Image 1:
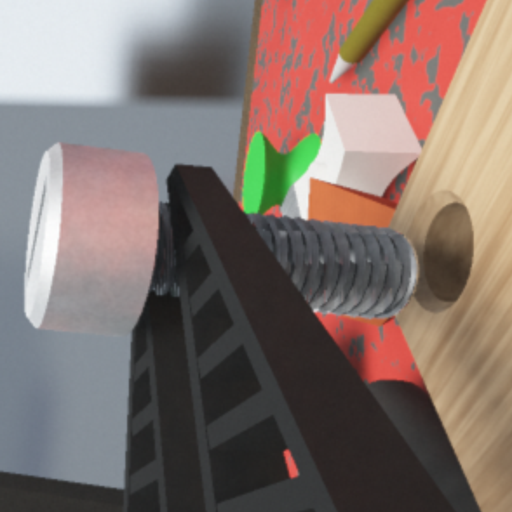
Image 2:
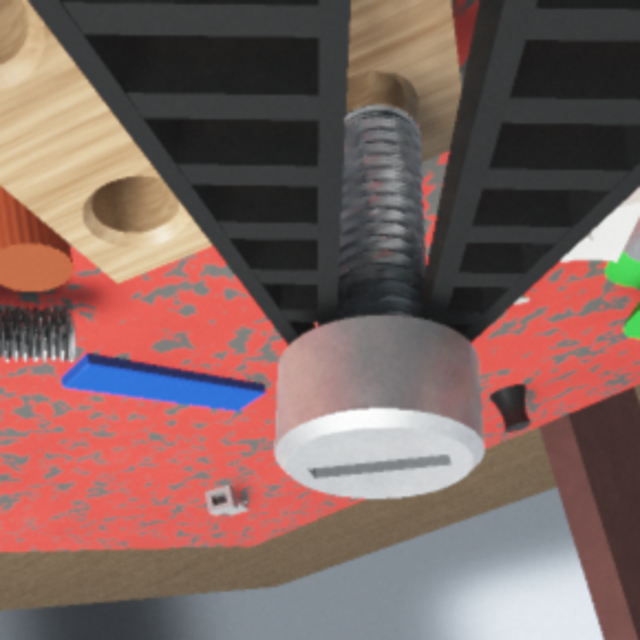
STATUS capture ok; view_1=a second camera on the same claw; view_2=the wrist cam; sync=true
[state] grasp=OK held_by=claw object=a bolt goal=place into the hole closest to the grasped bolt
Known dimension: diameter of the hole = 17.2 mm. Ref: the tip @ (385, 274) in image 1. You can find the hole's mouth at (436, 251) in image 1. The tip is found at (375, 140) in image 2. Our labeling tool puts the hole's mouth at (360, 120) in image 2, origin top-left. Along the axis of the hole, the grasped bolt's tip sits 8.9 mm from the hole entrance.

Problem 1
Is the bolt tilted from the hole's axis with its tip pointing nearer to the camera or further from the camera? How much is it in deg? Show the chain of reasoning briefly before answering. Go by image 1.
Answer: If it were straight, the bolt would be seen about 68° from end-on
It's seen about 53° from end-on
Its back end leans 68 - 53 = 15° nearer to the camera, so its tip points further from the camera
Answer: further, 15°

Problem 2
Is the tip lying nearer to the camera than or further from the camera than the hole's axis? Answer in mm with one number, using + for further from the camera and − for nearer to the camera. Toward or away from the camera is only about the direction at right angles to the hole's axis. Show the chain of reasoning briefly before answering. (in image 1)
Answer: Image 1: tip at (385, 274), hole at (436, 251)
Image 2: tip at (375, 140), hole at (360, 120)
Let g be the gap along the axis, d the offset away from image 1's camera, and s the offset downward in image 1
s ≈ 4.4 mm
In image 1 it looks 6.7 mm out along the axis: 0.9 g + 0.43 d - 0.01 s = 6.7
In image 2 it looks 1.4 mm across the axis (right is positive): 0.66 d + 0.76 s = 1.4
Solving: g = 8.9 mm, d = -2.9 mm
Answer: -2.9

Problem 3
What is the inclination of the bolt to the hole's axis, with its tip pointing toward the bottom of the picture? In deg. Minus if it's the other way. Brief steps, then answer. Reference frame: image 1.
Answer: Tip at (385, 274)
50 mm back along its center line: (97, 241)
If it were straight, that would be at (91, 253)
The difference has a component of 13.4 px toward the top of the picture
At about 5.66 px/mm, that's 13.4 / 5.66 = 2.4 mm
Its back end leans asin(2.4 / 50) = 3° that way, so its tip points toward the bottom of the picture
Answer: 3

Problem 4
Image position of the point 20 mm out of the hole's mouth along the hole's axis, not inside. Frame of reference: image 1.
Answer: (311, 243)

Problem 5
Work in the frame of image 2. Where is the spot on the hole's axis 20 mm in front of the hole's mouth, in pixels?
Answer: (387, 216)

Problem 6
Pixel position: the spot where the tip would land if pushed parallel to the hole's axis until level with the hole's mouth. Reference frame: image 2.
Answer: (363, 96)

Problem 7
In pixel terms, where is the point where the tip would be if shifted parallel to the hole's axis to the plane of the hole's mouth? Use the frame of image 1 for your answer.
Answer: (443, 278)

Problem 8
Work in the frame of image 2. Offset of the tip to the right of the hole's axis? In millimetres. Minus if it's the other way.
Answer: 1.5

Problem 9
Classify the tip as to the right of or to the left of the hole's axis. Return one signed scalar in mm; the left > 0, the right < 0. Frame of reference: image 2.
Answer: -1.5
